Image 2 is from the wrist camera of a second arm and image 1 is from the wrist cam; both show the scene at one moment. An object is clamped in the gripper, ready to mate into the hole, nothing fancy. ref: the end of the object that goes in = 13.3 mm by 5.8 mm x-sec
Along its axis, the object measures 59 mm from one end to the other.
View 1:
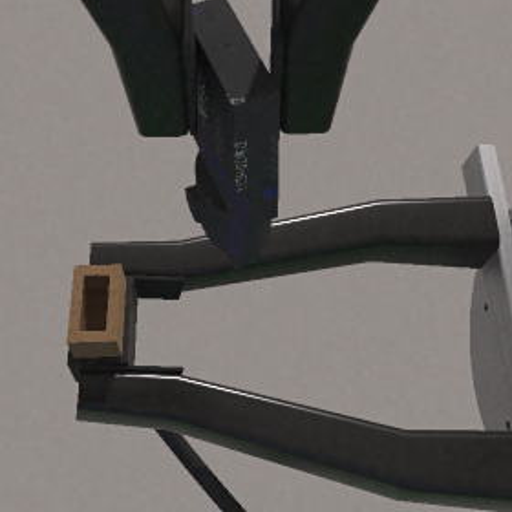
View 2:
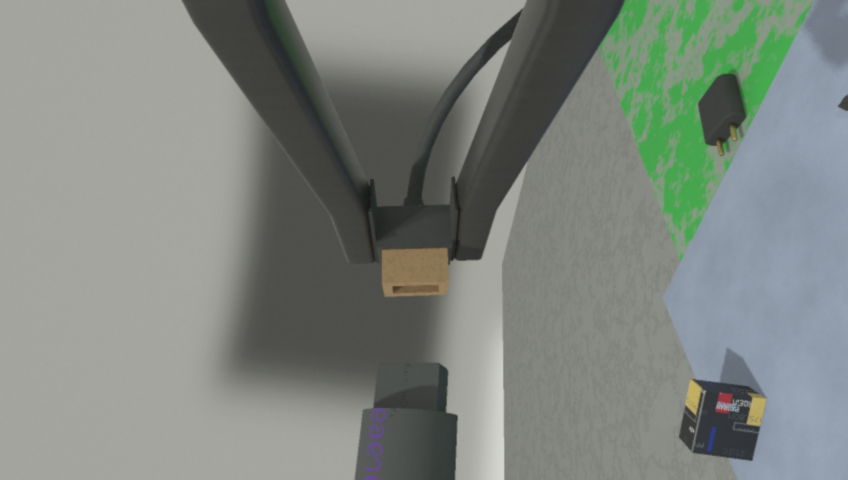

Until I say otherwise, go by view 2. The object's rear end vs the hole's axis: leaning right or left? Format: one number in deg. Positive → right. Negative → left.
-6
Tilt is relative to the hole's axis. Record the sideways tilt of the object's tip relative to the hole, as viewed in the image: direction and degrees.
Right, 6°
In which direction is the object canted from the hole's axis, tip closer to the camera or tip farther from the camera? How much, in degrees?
0°
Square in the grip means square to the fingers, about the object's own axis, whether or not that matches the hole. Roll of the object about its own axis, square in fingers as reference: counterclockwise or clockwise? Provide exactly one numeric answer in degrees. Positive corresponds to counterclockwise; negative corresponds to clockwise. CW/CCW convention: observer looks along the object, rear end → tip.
21
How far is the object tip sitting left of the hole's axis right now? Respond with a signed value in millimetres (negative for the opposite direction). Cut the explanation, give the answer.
1.1
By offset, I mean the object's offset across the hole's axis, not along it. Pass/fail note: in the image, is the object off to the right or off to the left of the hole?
Off to the left
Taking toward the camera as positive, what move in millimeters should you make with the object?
-33.5 mm
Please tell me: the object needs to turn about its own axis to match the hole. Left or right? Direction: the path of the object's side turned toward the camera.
Right
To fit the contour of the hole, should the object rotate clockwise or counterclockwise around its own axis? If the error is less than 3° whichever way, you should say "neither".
Clockwise
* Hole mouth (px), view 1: [94, 302]
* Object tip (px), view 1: [235, 241]
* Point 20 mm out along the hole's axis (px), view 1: [81, 267]
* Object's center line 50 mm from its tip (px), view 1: [229, 83]
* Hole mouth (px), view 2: [415, 289]
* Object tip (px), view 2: [413, 365]
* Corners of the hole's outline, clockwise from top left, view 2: [391, 286], [439, 284], [439, 292], [392, 293]
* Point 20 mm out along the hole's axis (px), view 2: [417, 358]
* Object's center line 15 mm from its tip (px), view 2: [407, 444]
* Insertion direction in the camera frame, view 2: [-0.03, -0.90, 0.43]
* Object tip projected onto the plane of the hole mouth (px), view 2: [410, 238]
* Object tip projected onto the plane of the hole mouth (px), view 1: [237, 294]
